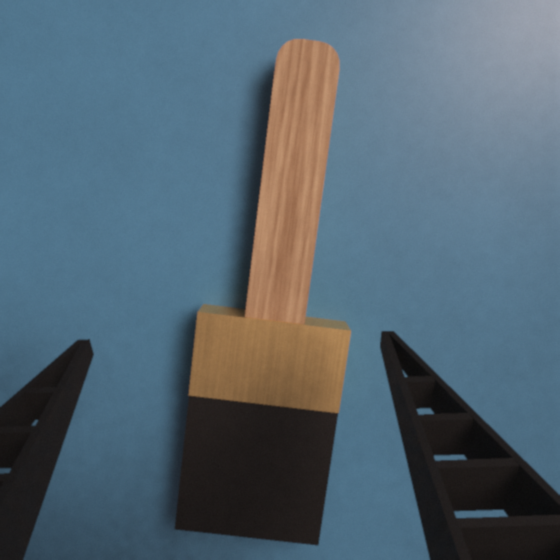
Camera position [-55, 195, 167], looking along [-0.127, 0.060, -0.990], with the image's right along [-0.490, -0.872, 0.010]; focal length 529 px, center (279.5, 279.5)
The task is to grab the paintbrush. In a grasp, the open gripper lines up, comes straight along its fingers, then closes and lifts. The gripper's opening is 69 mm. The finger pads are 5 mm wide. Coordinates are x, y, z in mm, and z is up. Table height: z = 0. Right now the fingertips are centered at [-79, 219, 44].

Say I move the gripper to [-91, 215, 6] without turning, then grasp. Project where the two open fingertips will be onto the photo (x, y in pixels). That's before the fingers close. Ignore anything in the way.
[167, 339] and [387, 333]

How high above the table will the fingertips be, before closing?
6 mm

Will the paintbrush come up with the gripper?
Yes

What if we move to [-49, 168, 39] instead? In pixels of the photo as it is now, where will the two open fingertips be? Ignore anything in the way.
[217, 128] and [509, 121]

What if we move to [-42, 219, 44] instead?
[5, 209] and [305, 201]

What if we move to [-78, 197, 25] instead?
[185, 287] and [438, 280]
